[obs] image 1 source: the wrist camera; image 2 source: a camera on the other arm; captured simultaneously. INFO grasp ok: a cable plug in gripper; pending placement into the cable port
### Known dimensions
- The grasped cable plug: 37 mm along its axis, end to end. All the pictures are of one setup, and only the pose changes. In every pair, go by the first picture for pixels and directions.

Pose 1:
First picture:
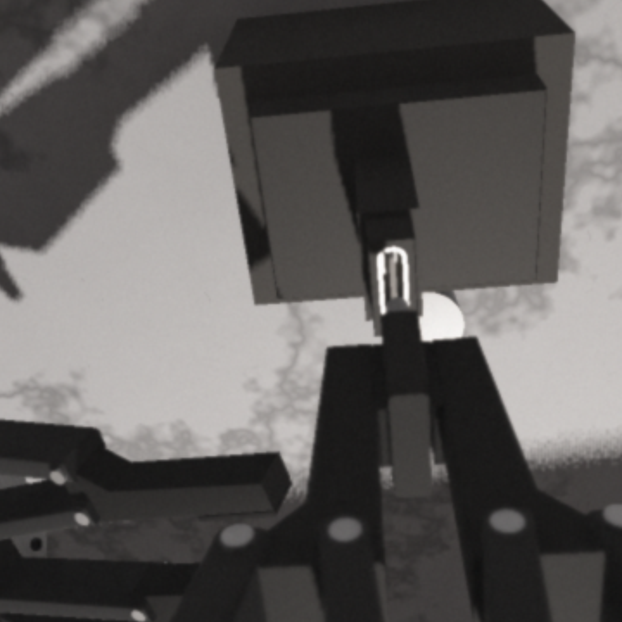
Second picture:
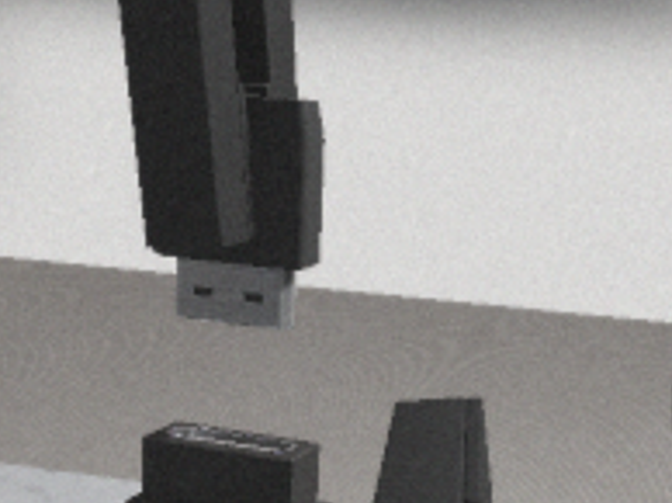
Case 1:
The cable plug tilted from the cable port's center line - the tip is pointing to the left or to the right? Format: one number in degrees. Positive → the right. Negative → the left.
0

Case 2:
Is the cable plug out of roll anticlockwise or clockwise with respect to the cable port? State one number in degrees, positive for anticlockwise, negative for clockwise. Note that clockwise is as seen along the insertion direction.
0

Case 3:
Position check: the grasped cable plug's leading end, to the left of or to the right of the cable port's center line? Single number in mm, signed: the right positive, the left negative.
0.0

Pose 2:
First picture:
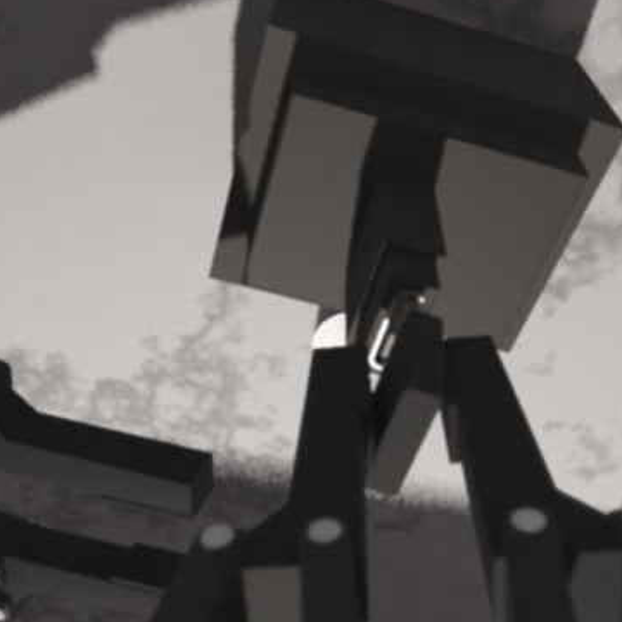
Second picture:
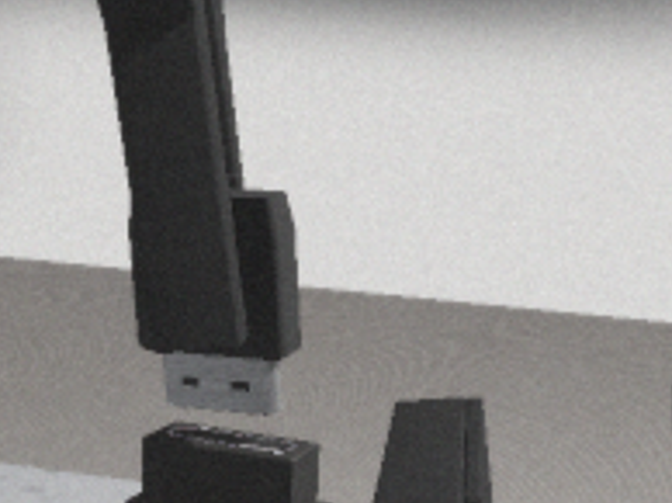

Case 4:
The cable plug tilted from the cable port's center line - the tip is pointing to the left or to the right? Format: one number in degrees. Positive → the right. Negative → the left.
4

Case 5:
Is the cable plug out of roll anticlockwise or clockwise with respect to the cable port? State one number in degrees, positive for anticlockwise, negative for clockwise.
-1

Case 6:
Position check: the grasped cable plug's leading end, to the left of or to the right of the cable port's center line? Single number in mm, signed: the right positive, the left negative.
1.9
